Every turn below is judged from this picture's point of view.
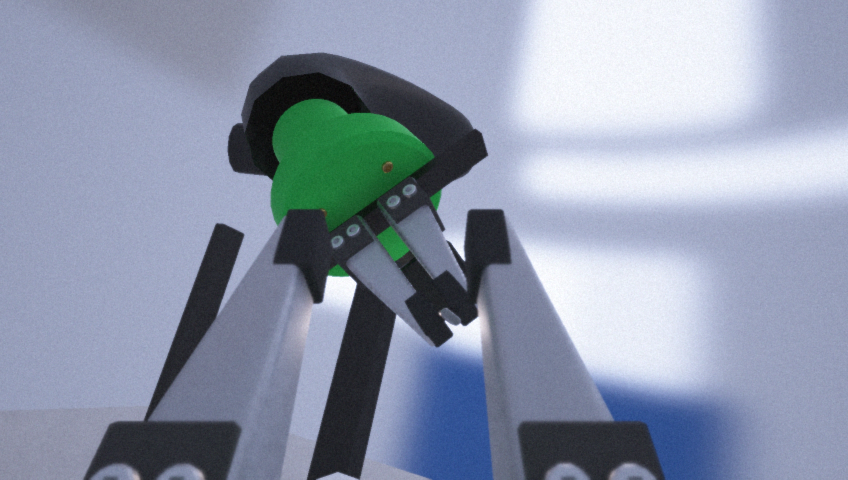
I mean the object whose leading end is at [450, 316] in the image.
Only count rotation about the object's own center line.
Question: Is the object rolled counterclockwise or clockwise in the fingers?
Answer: Counterclockwise
